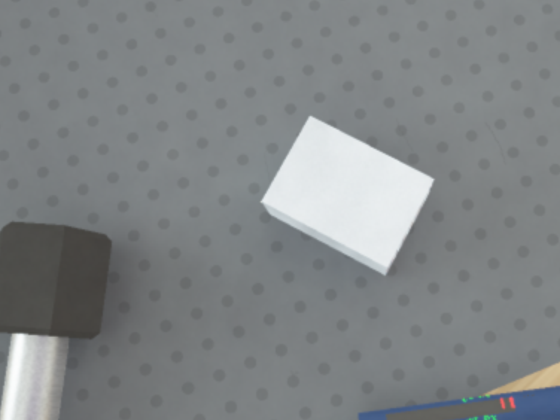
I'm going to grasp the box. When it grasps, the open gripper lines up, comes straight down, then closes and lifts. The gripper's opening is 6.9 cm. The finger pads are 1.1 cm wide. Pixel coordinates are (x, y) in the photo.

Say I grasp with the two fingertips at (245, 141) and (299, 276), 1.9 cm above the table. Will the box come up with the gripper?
No
